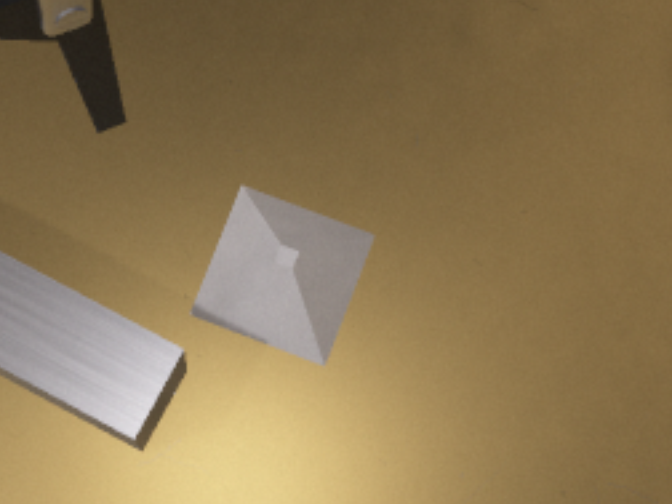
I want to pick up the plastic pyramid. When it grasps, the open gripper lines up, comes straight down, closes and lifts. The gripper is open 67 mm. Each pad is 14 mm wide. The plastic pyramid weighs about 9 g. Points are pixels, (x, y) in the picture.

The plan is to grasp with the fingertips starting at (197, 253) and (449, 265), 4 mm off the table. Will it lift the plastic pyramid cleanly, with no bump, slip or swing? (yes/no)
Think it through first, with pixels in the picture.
Way in: clear.
The fingers overlap it by 13 mm from their tips.
They meet a corner or a slope.
That's too steep for friction to hold.
Answer: no
